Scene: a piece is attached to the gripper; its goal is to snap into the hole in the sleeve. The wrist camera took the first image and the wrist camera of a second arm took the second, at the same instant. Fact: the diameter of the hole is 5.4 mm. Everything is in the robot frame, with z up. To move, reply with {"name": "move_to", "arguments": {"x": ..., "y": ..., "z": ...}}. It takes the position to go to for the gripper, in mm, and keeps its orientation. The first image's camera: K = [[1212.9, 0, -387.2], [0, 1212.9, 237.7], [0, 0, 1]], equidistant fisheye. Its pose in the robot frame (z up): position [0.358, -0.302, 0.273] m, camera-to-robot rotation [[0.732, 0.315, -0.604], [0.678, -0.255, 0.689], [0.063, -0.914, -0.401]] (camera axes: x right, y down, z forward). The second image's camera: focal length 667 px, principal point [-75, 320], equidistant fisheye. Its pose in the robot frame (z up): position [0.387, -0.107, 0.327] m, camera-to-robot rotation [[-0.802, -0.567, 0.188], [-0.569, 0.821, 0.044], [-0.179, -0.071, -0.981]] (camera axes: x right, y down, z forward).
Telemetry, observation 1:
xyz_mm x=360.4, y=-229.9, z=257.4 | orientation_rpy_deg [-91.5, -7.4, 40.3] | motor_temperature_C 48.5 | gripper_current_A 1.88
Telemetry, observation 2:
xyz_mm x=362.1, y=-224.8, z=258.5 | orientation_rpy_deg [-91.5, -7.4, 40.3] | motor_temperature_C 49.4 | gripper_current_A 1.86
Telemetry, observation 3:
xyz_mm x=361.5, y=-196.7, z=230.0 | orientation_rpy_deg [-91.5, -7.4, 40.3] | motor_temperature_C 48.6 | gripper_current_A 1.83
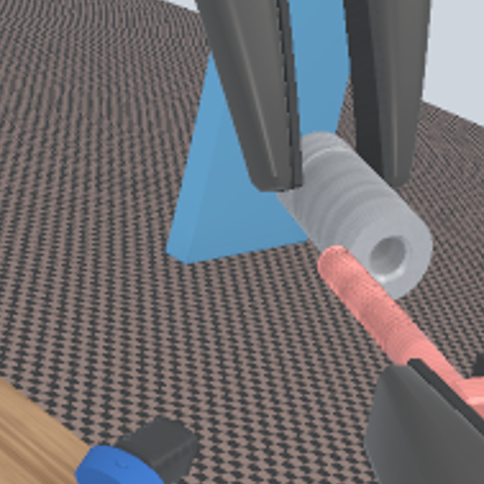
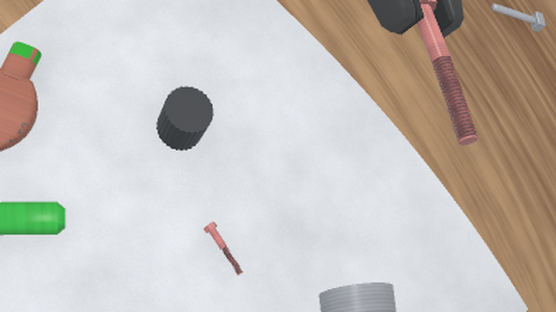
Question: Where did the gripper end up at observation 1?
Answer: x=360.4, y=-229.9, z=257.4
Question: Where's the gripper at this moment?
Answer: x=361.5, y=-196.7, z=230.0
